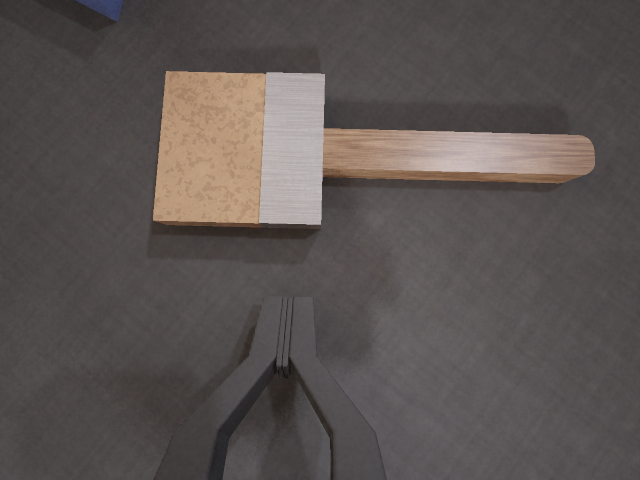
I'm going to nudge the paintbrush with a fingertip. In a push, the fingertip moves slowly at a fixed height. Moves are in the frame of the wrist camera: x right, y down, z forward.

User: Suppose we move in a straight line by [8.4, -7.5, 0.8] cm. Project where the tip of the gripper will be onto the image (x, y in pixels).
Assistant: [475, 136]

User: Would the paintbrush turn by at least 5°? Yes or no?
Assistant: Yes

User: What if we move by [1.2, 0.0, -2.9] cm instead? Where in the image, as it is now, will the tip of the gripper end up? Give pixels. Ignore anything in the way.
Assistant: [317, 324]

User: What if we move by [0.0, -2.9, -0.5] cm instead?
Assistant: [288, 237]

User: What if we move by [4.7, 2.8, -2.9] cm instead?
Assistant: [422, 408]
